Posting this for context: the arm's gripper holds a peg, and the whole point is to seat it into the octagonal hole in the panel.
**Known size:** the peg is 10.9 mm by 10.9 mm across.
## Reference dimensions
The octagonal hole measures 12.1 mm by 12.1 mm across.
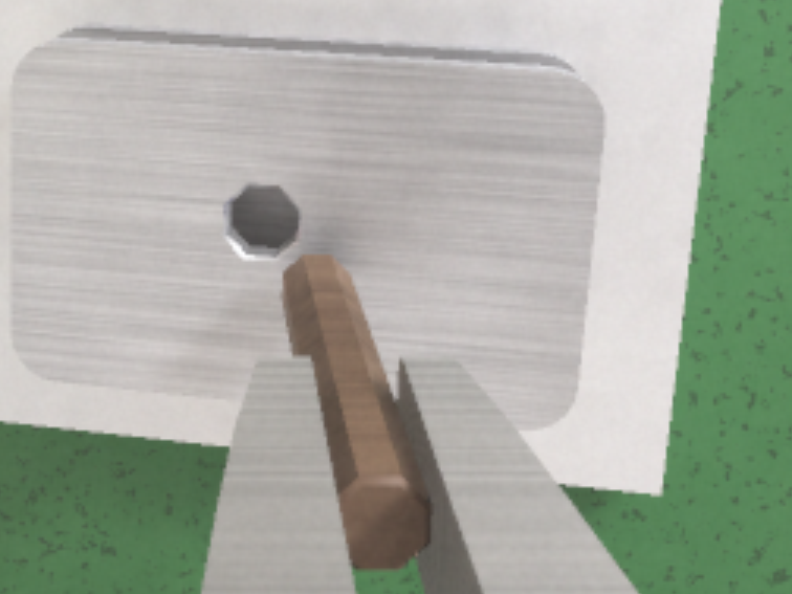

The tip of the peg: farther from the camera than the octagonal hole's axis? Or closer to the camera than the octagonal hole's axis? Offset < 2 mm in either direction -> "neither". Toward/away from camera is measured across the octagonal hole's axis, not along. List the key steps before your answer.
Tip at (315, 284), octagonal hole at (262, 223)
Gap along the axis ≈ 7.4 mm
Pushed straight in, it lands at (318, 269)
Its miss has a component of 29.8 px farther from the camera
Scale that way ≈ 5.64 px/mm
Offset = 29.8 / 5.64 = 5.3 mm
Answer: Farther
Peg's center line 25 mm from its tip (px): (333, 351)
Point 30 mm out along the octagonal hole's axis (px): (239, 286)
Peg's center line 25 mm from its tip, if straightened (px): (304, 347)
